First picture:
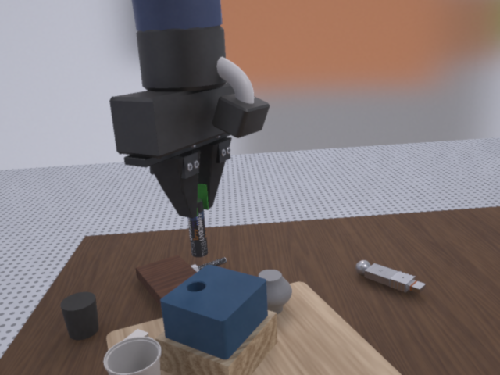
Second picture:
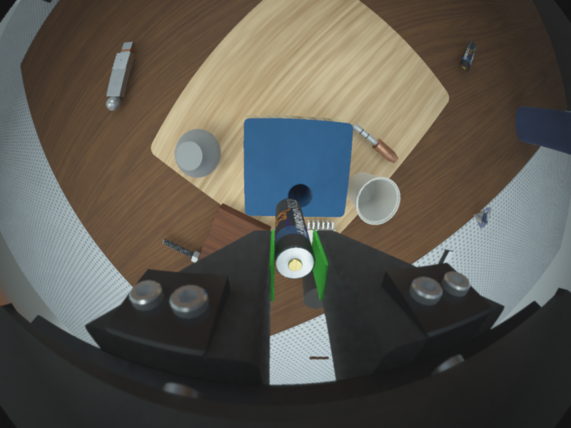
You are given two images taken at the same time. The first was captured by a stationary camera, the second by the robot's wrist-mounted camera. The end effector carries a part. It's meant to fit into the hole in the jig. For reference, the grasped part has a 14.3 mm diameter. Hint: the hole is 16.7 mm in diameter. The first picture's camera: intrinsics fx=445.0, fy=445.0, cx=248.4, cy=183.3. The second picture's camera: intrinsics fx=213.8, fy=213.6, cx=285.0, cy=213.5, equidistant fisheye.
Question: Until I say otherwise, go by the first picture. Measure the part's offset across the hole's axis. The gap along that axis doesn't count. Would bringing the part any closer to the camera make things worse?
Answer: No

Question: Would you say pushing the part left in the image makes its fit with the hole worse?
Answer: No

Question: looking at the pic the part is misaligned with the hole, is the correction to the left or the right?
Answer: to the left

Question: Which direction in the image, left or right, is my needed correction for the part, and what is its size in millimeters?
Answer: Left, 6.0 mm
